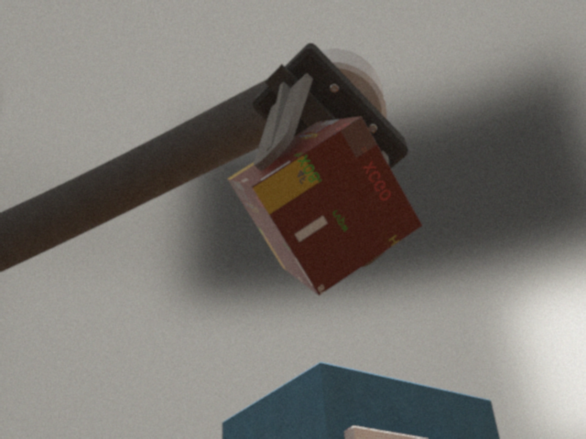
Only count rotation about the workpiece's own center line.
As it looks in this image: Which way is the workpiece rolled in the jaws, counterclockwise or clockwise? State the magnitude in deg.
Clockwise, 15°
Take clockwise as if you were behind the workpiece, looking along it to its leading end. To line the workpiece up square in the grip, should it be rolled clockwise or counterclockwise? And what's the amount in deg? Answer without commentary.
Clockwise, 15°
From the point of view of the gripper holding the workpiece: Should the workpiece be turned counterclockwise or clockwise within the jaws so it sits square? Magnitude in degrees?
Clockwise, 15°
